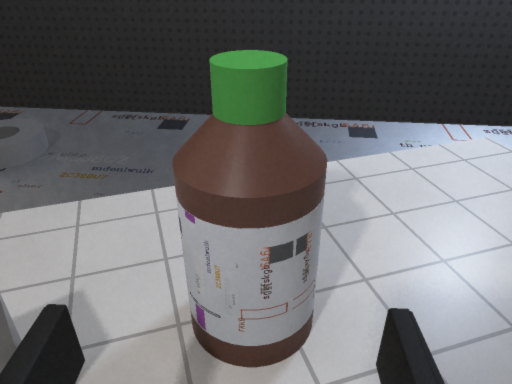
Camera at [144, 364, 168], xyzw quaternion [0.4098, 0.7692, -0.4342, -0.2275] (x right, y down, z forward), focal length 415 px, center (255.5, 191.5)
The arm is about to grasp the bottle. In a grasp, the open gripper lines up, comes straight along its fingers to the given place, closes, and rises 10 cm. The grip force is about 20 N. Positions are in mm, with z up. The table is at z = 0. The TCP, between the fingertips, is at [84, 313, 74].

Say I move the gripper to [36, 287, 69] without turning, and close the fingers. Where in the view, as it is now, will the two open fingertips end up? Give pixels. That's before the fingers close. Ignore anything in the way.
[143, 231] and [358, 233]

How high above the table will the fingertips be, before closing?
69 mm

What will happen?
It slips out as the fingers close.

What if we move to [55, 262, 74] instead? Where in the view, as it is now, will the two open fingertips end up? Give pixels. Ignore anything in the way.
[59, 224] and [277, 226]

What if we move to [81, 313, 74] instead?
[85, 326] and [384, 330]
